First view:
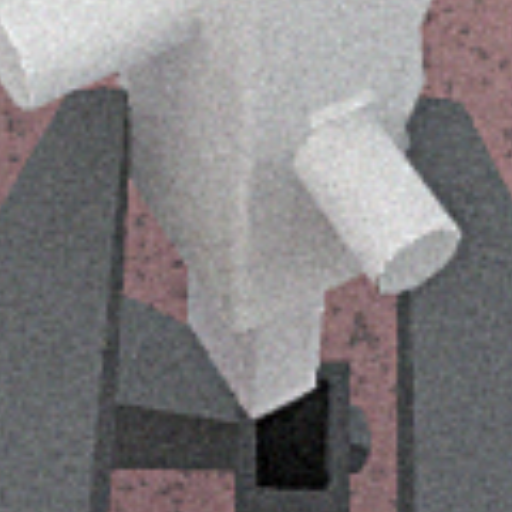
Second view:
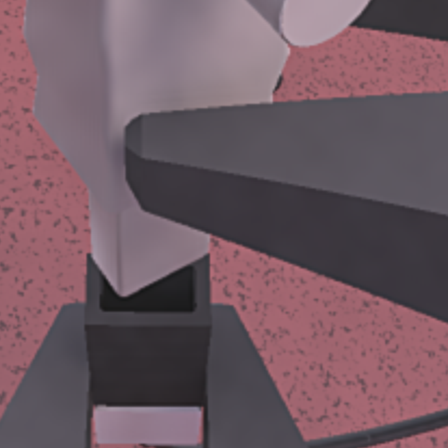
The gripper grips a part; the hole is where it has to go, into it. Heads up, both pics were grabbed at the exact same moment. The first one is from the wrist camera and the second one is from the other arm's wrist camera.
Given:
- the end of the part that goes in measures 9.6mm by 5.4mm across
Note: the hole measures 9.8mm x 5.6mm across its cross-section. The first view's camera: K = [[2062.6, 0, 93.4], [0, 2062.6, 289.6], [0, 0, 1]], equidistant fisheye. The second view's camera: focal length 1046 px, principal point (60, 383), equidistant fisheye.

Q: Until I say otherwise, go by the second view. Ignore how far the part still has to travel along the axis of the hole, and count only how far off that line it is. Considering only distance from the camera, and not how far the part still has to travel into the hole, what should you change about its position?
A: Move it farther from the camera
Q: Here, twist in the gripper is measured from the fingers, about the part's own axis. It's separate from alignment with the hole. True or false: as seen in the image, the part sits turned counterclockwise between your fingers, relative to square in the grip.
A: True
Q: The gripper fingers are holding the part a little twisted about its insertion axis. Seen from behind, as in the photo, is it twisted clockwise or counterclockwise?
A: Counterclockwise
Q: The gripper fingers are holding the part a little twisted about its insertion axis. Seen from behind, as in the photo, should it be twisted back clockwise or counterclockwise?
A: Clockwise
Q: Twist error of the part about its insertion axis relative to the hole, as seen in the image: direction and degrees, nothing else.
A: counterclockwise 32°
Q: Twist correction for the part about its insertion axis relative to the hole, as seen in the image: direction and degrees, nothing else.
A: clockwise 32°
